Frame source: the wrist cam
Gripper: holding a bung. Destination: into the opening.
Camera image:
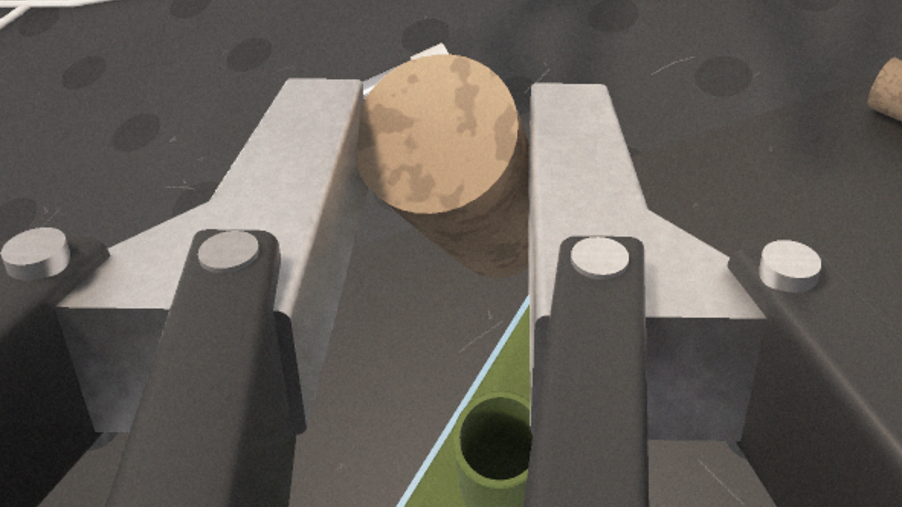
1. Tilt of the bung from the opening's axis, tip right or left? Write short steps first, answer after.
Tip at (499, 224)
30 mm back along its center line: (451, 155)
If it were straight, that would be at (499, 105)
The difference has a component of 47.6 px left
At about 8.52 px/mm, that's 47.6 / 8.52 = 5.6 mm
Its tail end leans asin(5.6 / 30) = 11° that way, so its tip points right
Final answer: right
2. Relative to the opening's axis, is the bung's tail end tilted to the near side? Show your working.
Tip at (499, 224)
30 mm back along its center line: (451, 155)
If it were straight, that would be at (499, 105)
The difference has a component of 43.9 px to the near side
At about 7.08 px/mm, that's 43.9 / 7.08 = 6.2 mm
Its tail end leans asin(6.2 / 30) = 12° that way, so its tip points to the far side
Final answer: yes
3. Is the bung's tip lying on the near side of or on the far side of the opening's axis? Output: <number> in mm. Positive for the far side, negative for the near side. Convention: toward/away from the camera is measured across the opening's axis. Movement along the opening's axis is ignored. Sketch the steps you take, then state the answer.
Tip at (499, 224), opening at (500, 437)
Gap along the axis ≈ 91.9 mm
Pushed straight in, it lands at (500, 412)
Its miss has a component of 25.6 px to the far side
Scale that way ≈ 4.47 px/mm
Offset = 25.6 / 4.47 = 5.7 mm
Final answer: 5.7
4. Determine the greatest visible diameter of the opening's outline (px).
83
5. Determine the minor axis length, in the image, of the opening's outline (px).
80
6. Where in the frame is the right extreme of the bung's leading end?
(552, 221)
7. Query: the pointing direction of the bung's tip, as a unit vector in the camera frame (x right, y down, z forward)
[0.16, 0.38, 0.91]
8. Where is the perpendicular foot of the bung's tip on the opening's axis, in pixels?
(499, 259)
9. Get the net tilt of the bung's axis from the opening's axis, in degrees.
16
